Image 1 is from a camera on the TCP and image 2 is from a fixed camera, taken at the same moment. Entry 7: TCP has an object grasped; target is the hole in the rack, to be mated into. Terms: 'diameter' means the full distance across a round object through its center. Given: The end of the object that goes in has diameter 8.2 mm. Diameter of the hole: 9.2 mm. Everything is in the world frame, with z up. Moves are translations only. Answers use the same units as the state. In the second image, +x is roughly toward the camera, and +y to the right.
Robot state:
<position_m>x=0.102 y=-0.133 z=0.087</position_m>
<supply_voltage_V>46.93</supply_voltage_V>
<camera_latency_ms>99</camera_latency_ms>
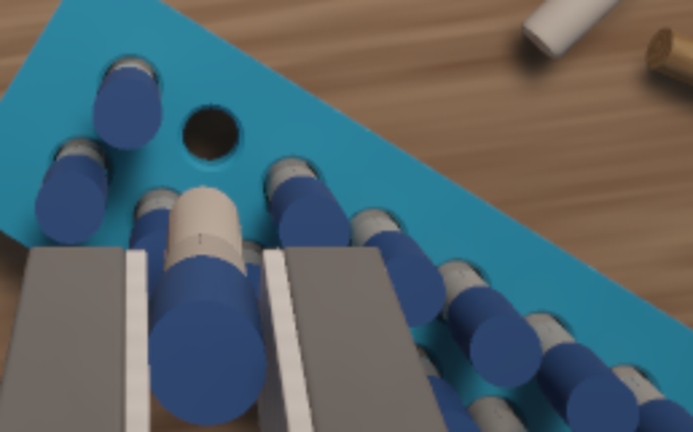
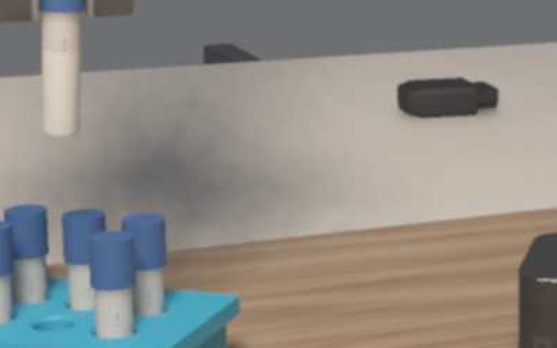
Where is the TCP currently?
x=0.102 y=-0.133 z=0.087
